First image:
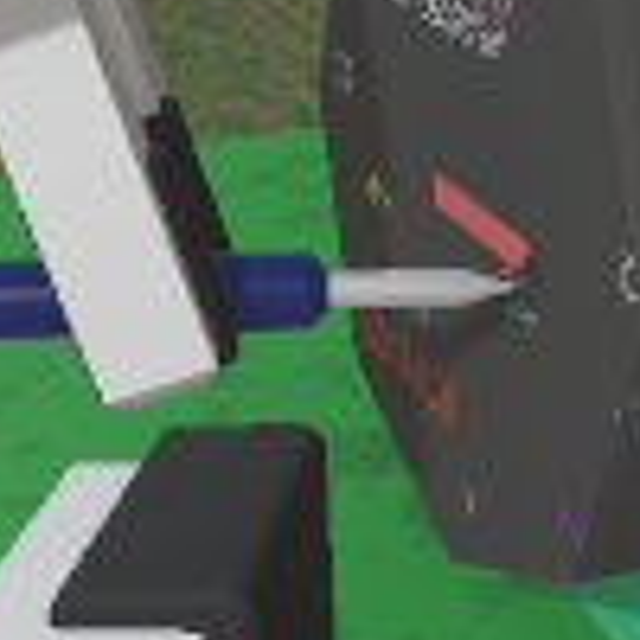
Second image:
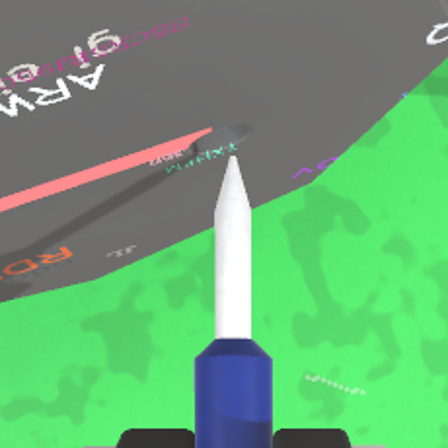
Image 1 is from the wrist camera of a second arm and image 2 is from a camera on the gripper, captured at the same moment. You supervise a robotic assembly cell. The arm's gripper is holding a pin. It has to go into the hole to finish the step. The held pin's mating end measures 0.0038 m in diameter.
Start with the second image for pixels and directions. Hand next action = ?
Tilt the pin's tail end 18 deg right, pivoting on its tip. Then slide it straight in.

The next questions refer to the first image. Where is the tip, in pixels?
[513, 286]

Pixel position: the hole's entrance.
[530, 288]

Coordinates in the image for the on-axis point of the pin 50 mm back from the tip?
[28, 299]

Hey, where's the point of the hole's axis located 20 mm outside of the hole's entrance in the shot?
[348, 314]

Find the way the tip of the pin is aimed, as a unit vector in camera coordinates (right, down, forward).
[0.99, -0.03, 0.13]

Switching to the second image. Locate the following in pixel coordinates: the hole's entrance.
[220, 140]

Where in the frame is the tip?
[232, 156]

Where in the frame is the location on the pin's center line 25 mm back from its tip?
[233, 398]

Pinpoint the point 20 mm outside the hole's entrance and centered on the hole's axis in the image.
[281, 323]

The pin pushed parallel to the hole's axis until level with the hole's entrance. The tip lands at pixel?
[226, 135]

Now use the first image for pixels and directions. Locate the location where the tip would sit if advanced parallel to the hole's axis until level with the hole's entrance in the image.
[533, 283]

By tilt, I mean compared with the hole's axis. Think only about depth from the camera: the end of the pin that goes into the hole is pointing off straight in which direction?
Toward the camera

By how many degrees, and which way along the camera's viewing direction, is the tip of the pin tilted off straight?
17° toward the camera
